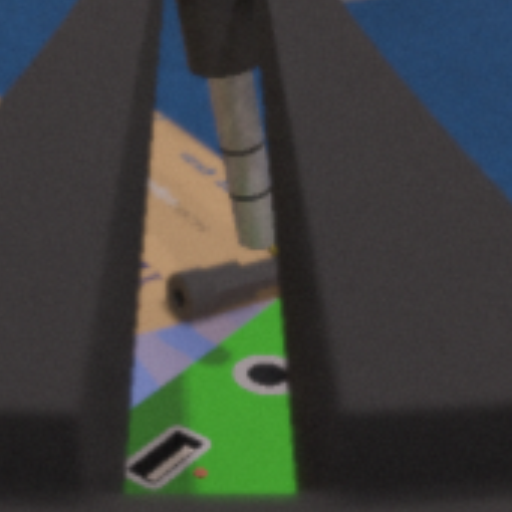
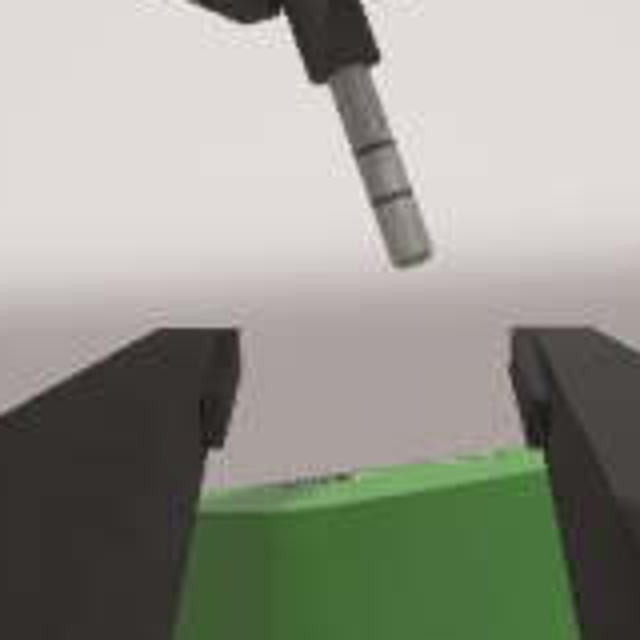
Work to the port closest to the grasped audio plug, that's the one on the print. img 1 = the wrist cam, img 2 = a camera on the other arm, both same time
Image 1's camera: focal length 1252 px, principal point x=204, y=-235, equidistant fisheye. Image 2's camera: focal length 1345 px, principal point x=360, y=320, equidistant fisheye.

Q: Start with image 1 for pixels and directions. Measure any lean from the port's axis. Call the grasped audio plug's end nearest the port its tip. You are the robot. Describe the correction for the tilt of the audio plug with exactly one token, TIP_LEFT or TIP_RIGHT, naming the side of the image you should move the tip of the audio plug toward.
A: TIP_LEFT
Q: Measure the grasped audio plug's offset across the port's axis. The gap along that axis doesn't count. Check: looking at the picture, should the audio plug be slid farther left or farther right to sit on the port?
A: Farther right
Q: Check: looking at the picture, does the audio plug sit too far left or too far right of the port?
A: Too far left
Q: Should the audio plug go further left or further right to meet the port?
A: right
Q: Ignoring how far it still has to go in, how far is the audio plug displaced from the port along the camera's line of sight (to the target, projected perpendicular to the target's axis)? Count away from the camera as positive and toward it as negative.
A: -4.3 mm
